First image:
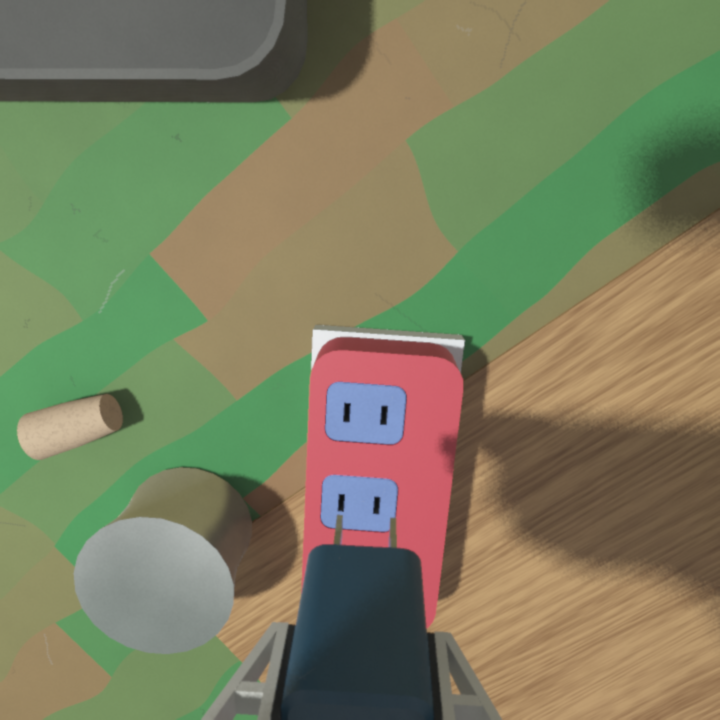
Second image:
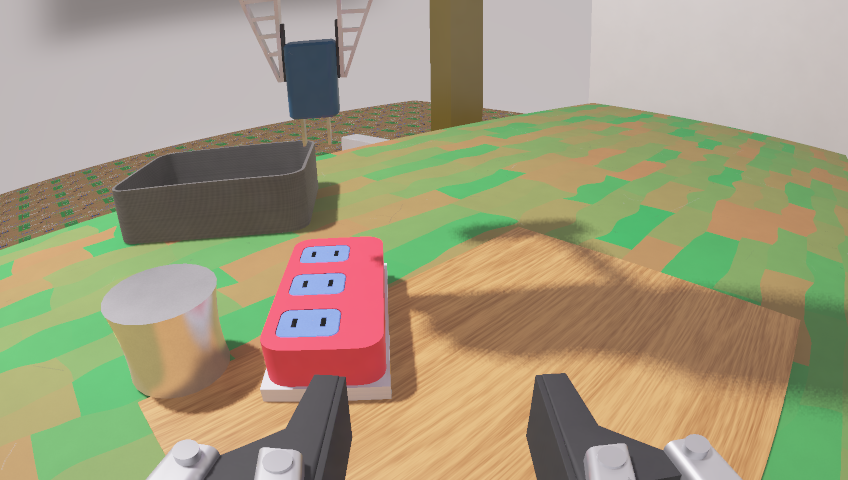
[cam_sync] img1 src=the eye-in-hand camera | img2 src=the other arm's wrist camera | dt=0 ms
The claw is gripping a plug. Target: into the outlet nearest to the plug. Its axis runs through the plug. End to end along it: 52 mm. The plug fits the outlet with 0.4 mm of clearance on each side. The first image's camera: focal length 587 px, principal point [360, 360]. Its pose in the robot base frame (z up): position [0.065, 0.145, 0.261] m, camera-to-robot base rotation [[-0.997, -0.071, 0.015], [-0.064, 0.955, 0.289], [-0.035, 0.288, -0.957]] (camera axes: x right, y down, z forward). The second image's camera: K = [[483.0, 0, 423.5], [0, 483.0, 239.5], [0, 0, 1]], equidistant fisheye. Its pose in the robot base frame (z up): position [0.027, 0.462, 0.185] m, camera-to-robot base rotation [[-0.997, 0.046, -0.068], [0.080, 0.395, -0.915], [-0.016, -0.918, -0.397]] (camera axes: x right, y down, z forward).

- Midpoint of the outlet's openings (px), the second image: [325, 253]
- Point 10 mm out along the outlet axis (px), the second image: [323, 237]
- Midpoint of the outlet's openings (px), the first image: [365, 414]

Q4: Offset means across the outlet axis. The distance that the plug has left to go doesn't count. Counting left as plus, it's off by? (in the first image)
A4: -2 mm

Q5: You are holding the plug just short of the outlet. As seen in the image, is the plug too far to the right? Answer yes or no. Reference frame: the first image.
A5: Yes
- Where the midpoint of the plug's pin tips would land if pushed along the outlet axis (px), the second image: [328, 256]
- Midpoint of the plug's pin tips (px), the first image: [366, 525]

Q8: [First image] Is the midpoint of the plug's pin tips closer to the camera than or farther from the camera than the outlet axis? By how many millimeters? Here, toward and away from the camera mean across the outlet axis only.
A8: 4 mm farther

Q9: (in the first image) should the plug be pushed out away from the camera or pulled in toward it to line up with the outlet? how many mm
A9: pulled in toward the camera, 4 mm
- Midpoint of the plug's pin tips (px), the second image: [317, 143]
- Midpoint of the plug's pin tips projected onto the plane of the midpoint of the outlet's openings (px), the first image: [370, 424]
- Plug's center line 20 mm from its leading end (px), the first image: [363, 587]
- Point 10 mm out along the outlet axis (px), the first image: [364, 425]

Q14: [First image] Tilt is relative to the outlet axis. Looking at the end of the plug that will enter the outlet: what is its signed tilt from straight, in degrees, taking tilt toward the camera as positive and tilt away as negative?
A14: 6°

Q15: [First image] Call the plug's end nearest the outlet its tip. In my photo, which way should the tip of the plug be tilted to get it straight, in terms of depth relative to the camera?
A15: Away from the camera
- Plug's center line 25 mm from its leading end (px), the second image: [313, 95]

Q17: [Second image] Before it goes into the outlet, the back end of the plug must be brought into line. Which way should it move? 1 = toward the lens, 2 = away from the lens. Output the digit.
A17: 2

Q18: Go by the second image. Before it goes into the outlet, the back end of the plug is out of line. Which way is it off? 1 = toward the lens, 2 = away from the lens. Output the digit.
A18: 1
